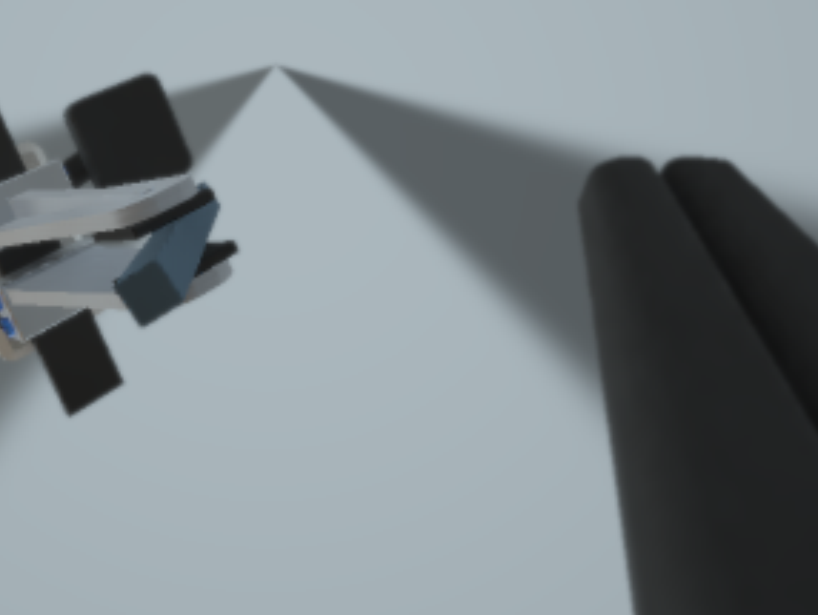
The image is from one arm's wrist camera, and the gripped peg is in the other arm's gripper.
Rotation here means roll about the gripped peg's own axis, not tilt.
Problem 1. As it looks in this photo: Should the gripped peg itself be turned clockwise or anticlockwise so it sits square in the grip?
clockwise
